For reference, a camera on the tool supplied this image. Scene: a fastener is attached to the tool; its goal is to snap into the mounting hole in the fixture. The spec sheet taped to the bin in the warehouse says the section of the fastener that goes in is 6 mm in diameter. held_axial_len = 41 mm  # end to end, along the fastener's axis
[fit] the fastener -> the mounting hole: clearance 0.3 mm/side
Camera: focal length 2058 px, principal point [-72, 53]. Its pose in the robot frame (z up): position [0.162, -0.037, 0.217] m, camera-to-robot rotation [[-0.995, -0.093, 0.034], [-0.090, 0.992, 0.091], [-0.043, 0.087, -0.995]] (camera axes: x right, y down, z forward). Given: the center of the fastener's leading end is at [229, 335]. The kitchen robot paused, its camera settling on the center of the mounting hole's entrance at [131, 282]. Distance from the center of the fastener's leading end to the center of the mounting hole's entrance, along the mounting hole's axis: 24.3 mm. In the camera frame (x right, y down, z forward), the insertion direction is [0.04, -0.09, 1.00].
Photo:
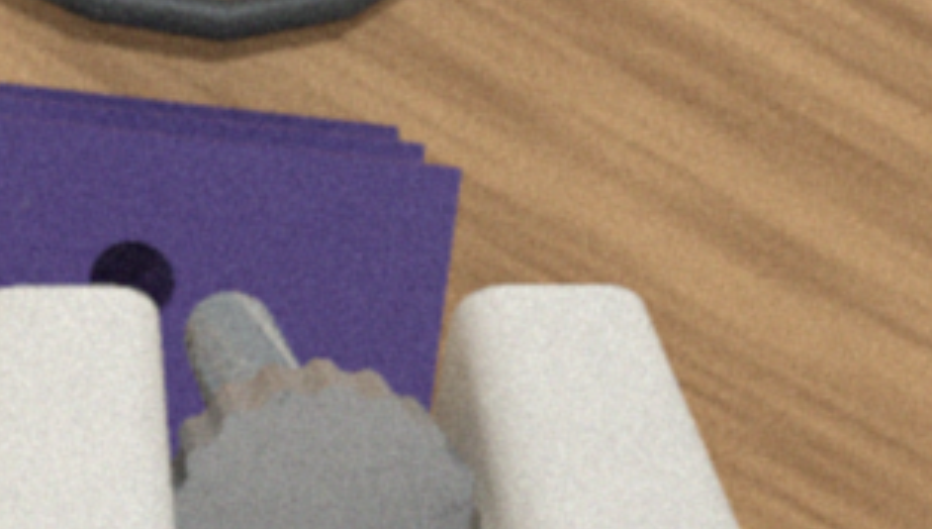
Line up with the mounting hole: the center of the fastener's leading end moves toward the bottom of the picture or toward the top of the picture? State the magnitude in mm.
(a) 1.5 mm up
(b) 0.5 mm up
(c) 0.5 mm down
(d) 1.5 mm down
d

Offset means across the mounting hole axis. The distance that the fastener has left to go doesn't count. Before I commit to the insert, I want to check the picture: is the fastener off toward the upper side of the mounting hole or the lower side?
It's off toward the upper side in the picture.

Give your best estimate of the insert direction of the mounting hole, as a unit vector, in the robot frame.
[0.00, 0.00, -1.00]

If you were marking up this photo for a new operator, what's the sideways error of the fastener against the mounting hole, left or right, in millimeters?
Right, 4.9 mm

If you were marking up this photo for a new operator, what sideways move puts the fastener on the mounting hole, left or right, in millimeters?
Left, 4.9 mm

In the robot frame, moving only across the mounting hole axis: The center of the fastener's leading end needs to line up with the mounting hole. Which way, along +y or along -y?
+y

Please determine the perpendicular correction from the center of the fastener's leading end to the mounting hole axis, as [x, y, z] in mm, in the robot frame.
[4.8, 1.9, 0.0]
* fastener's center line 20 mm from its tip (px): [266, 417]
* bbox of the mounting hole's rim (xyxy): [88, 240, 174, 325]
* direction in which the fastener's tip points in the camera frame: [0.04, -0.09, 1.00]
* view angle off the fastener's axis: 14°
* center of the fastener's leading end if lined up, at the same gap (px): [152, 357]
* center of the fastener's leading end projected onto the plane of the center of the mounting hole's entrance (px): [196, 264]
